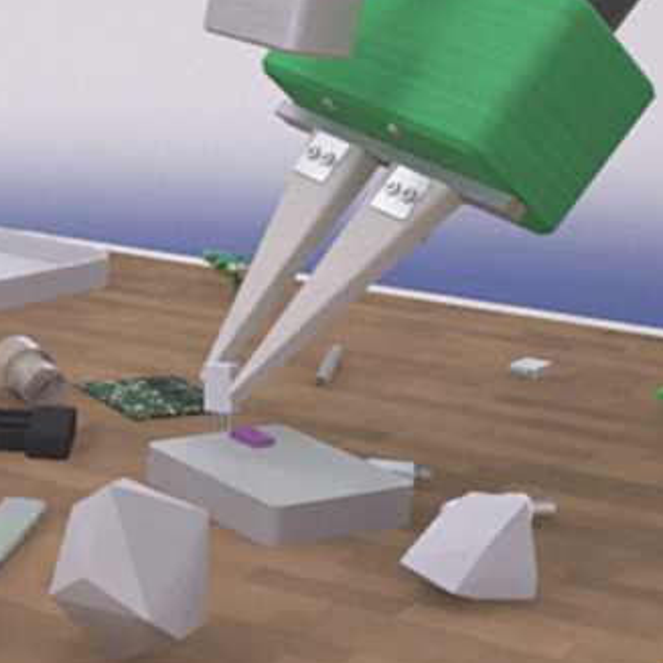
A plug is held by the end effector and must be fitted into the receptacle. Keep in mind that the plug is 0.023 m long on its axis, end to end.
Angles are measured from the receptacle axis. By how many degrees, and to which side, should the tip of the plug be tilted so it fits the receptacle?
4.9° to the left
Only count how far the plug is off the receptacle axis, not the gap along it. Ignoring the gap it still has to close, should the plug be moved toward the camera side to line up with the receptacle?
No
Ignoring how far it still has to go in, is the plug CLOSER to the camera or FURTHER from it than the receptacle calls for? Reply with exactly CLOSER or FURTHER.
CLOSER
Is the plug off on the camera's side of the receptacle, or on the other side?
the camera's side
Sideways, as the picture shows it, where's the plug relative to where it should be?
Too far left
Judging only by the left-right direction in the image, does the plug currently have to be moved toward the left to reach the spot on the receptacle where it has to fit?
No
